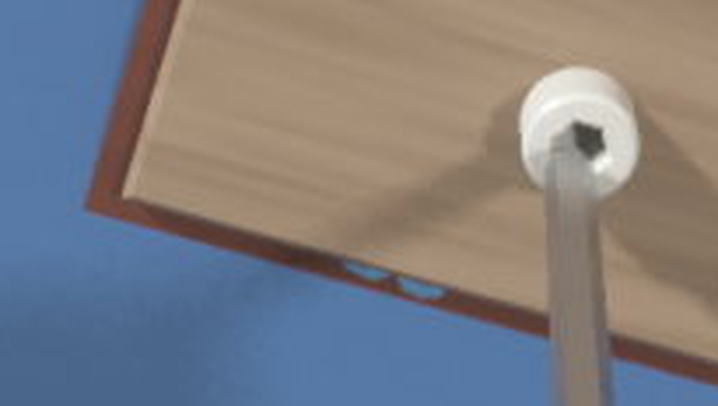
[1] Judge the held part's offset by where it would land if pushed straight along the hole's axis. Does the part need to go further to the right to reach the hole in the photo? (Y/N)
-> Y

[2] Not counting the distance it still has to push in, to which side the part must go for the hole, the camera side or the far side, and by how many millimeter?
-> To the camera side, 1 mm.

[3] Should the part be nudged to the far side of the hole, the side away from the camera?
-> No

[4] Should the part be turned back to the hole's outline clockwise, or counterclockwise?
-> clockwise

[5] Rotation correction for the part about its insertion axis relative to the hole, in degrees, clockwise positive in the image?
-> +20
